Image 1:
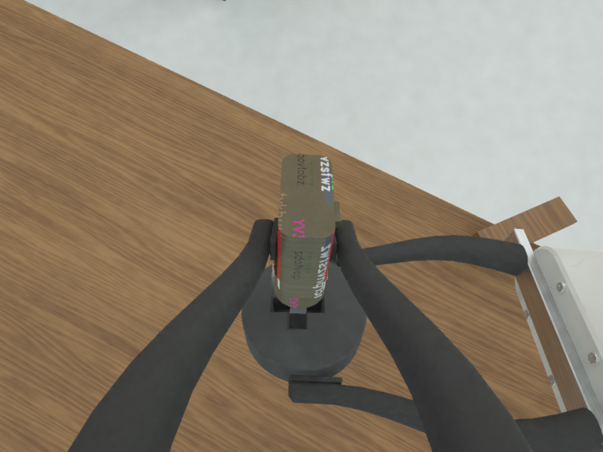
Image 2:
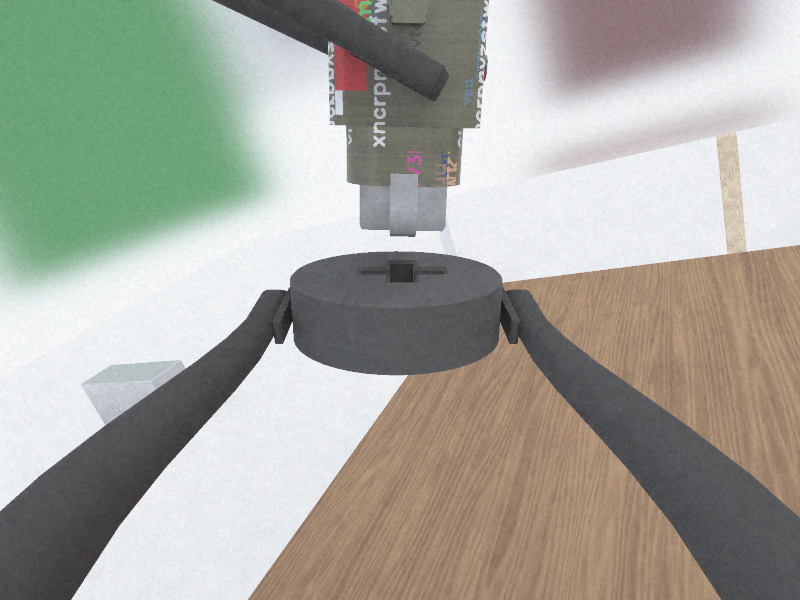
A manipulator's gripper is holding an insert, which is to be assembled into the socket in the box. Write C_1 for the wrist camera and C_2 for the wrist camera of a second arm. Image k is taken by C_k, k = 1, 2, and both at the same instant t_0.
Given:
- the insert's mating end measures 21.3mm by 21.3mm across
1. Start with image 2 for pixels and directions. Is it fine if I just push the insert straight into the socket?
Yes. It's lined up and straight, so guide it straight in.
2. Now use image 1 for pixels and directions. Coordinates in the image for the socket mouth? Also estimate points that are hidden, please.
(297, 304)
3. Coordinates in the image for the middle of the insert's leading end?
(298, 291)
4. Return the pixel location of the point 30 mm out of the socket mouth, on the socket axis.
(298, 265)
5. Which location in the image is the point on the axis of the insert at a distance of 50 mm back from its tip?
(305, 208)
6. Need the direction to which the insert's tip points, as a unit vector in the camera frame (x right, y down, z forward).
[-0.05, 0.64, 0.76]
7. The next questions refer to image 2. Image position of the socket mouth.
(402, 270)
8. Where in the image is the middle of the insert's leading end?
(402, 228)
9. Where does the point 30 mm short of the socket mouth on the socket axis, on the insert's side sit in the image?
(402, 151)
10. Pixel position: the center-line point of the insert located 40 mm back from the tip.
(406, 55)
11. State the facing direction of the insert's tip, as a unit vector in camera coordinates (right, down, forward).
[-0.02, 0.94, 0.34]
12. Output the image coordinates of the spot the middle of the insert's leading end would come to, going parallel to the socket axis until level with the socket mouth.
(402, 270)
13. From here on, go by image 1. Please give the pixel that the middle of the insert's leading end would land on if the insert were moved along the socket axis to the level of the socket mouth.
(297, 304)
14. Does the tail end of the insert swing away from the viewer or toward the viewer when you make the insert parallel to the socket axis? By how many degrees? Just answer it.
toward, 1°
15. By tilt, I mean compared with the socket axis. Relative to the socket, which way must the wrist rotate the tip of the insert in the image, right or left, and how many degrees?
Right, 2 degrees
